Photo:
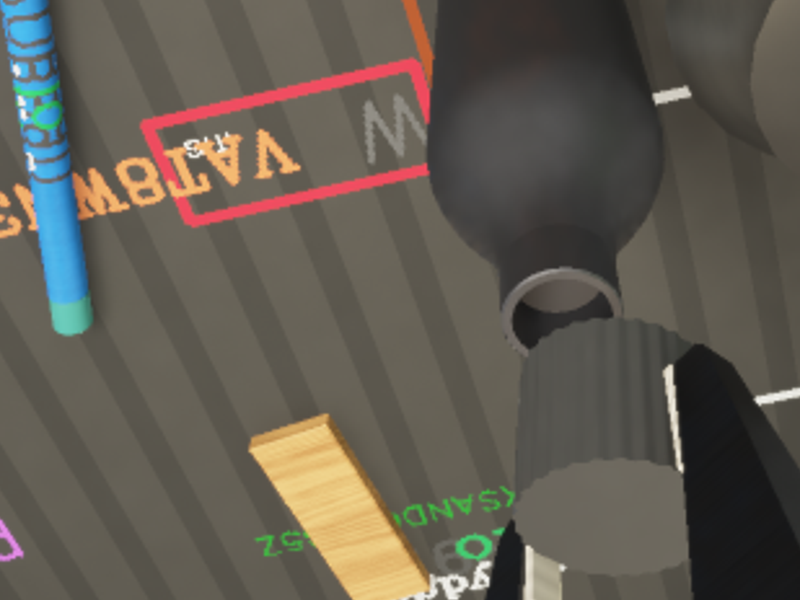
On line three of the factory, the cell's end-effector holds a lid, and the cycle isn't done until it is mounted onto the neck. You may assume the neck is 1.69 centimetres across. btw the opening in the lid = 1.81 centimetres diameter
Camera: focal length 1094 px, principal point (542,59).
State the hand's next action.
Swing the lid's tail end 6 degrees right and 9 degrees toward the camera, pivoting on its leading end. Move the lid 5.5 mm left and 1.9 mm away from the camera. Then guide it straight on.
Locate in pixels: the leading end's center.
(613,379)
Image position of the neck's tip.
(562,319)
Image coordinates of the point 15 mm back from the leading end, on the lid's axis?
(616,489)
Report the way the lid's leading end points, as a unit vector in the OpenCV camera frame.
[0.03, -0.59, 0.81]
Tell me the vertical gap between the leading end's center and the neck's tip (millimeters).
14.3 mm
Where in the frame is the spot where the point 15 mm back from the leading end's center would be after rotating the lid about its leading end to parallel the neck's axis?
(627,475)
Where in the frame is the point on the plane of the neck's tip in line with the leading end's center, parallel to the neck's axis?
(601,303)
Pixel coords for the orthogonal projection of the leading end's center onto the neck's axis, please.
(570,396)
